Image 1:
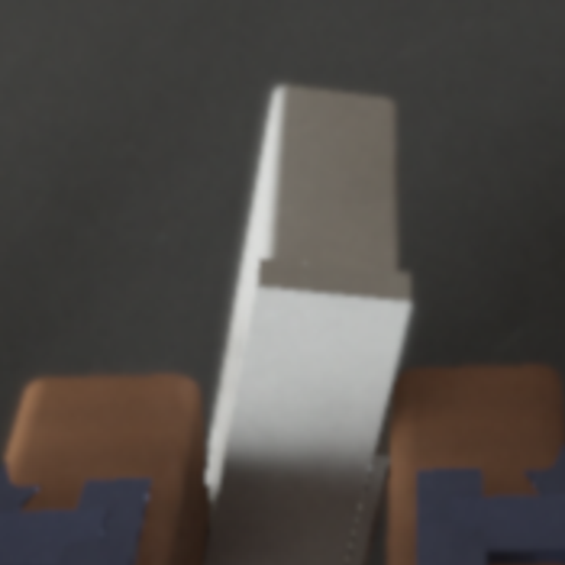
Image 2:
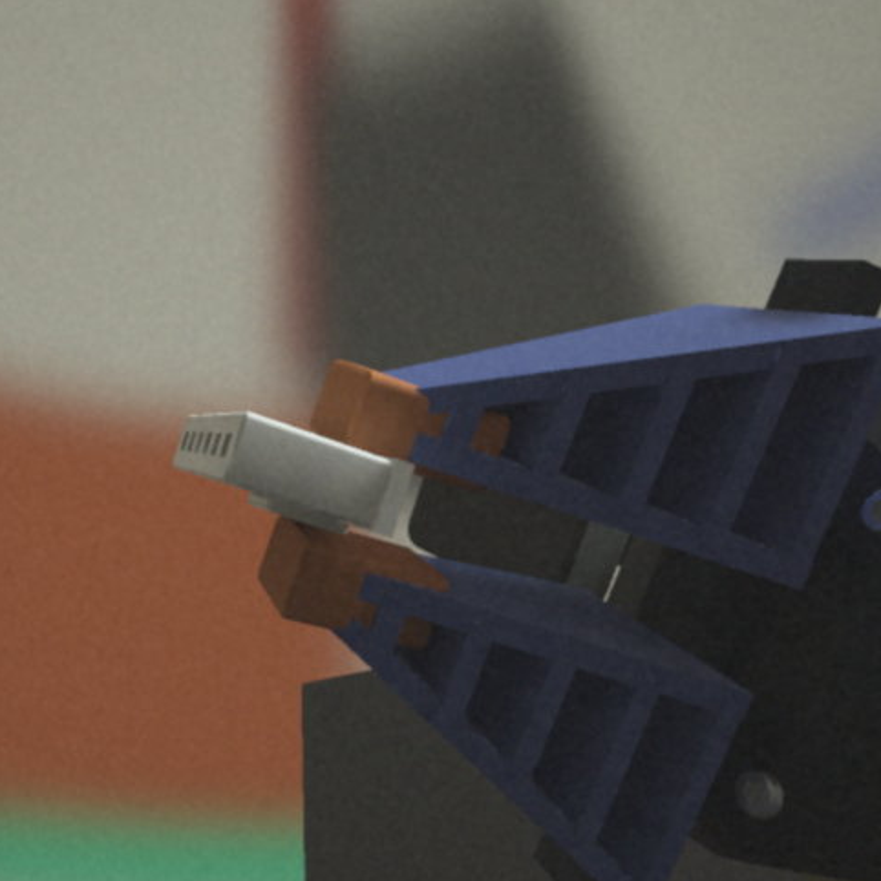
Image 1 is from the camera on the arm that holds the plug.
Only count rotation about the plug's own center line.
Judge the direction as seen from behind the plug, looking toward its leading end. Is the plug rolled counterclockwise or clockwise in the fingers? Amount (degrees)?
Clockwise, 11.2°
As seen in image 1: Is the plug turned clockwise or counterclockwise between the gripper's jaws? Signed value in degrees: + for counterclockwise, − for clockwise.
-11.2
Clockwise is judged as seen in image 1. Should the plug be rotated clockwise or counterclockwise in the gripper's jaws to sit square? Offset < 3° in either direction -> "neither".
Counterclockwise
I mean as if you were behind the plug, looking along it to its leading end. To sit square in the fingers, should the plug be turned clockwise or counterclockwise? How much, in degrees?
Counterclockwise, 11.2°
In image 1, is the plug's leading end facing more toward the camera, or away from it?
Away
